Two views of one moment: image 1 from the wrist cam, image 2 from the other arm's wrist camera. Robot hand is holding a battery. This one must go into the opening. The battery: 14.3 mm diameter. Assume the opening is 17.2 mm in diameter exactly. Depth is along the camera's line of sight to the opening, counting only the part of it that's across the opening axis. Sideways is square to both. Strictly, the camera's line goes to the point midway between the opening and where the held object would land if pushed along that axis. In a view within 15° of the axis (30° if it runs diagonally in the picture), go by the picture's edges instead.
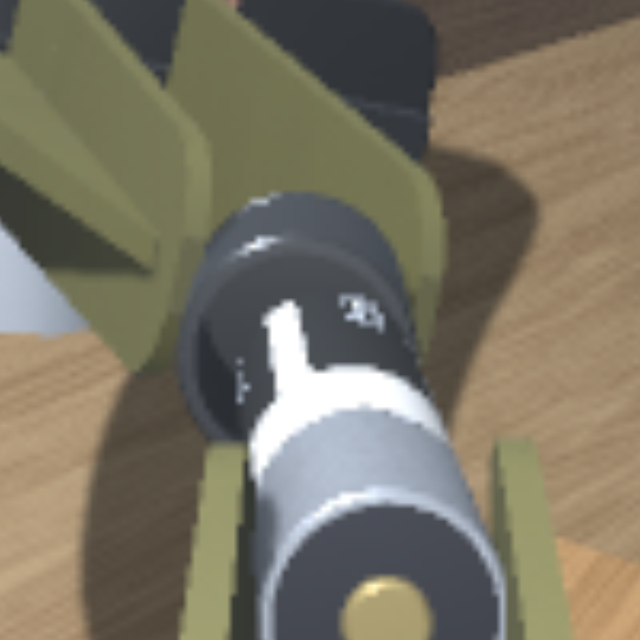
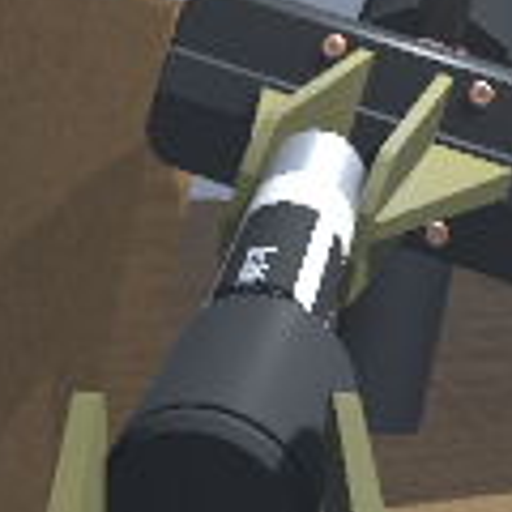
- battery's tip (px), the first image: (327, 380)
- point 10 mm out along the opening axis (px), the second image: (283, 333)
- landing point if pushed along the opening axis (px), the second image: (241, 372)
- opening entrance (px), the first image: (297, 357)
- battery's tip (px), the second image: (256, 339)

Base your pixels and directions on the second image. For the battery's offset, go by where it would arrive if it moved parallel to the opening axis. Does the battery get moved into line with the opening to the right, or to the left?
right

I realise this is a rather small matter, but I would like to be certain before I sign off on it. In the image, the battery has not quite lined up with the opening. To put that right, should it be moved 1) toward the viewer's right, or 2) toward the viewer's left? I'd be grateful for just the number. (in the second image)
1
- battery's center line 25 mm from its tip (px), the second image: (290, 247)

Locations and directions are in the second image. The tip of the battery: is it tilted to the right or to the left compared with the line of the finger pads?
right
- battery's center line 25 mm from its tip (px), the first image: (351, 479)
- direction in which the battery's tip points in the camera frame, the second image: [-0.20, 0.25, -0.95]
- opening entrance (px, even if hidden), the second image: (263, 378)
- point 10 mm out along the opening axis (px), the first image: (296, 386)
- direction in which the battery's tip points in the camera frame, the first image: [-0.06, 0.00, 1.00]
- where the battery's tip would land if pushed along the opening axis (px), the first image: (327, 360)

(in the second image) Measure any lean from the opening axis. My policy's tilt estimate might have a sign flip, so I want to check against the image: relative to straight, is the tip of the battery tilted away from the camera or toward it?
The tip is tilted toward the camera.

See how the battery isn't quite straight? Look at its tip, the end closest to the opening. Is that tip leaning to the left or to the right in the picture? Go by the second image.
Right

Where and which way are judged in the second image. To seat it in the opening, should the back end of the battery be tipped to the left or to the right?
right
